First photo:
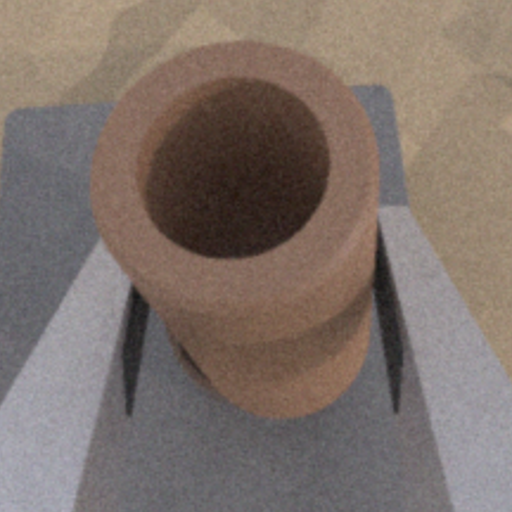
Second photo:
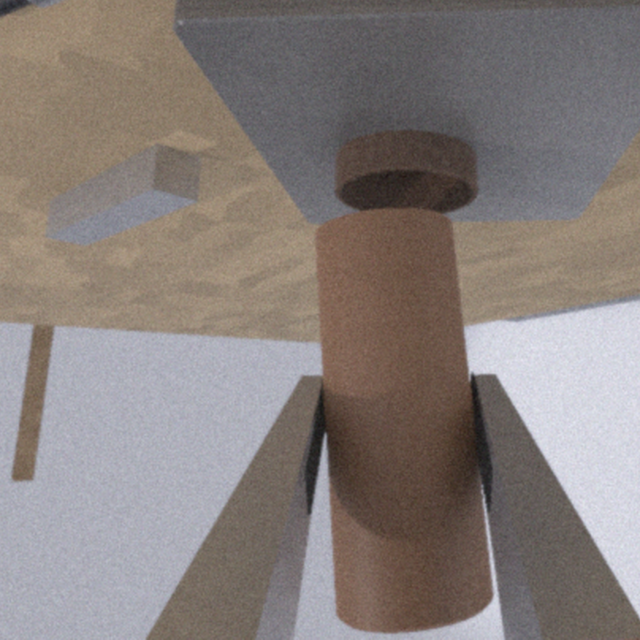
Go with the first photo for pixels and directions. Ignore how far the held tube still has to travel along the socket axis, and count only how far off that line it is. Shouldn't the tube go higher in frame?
Yes
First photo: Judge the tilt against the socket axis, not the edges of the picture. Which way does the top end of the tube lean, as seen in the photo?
Left
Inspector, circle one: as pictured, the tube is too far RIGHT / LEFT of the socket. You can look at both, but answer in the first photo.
Right
